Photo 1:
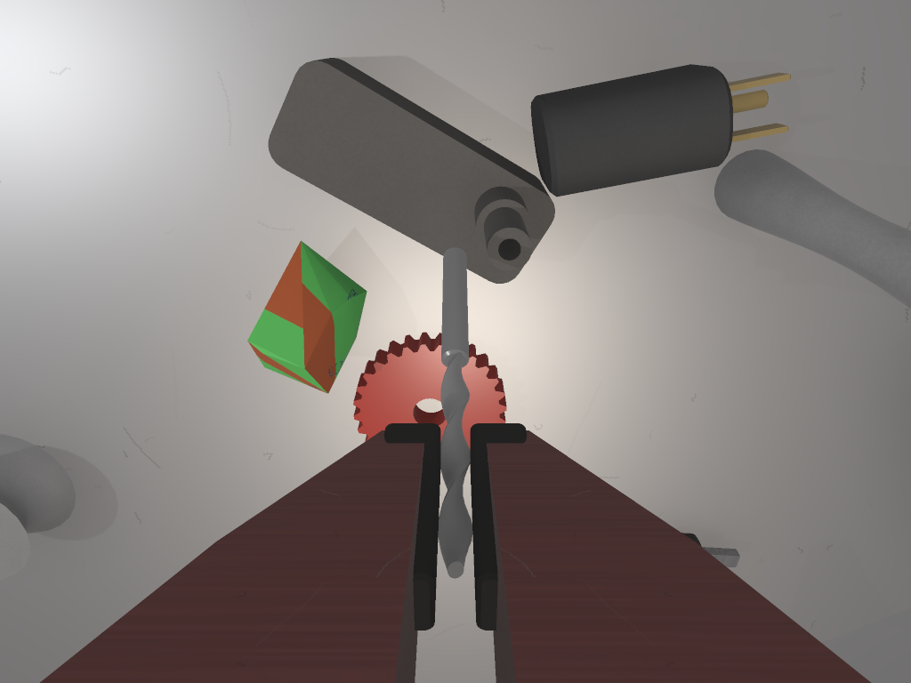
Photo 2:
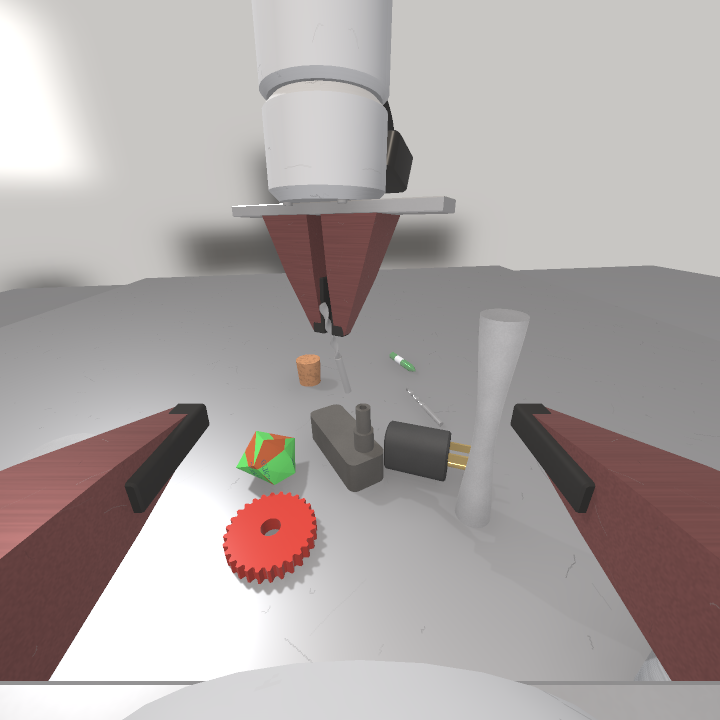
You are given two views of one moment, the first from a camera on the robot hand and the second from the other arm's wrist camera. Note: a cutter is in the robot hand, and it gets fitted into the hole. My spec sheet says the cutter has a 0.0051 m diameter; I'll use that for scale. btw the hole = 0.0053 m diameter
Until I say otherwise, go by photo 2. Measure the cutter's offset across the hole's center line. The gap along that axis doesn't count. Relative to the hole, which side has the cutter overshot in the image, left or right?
Left

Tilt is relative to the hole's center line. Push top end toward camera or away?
away

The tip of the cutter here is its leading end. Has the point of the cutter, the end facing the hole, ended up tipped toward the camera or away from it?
Away from it

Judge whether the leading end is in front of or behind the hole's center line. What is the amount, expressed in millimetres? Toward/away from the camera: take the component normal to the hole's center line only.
8.0 mm behind

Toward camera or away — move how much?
8.0 mm toward the camera.

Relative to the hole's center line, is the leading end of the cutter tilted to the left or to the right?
right

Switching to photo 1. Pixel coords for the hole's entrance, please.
(509, 249)

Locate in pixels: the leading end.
(454, 255)

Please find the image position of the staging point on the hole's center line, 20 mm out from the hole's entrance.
(517, 280)

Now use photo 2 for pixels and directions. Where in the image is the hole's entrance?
(363, 407)

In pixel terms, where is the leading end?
(348, 391)

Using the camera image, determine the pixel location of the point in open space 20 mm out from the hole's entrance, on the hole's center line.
(362, 381)

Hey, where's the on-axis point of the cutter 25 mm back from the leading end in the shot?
(340, 365)

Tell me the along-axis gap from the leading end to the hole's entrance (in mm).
8.5

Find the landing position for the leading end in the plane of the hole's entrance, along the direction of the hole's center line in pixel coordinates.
(348, 401)

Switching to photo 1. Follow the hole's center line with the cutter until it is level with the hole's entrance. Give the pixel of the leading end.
(454, 243)
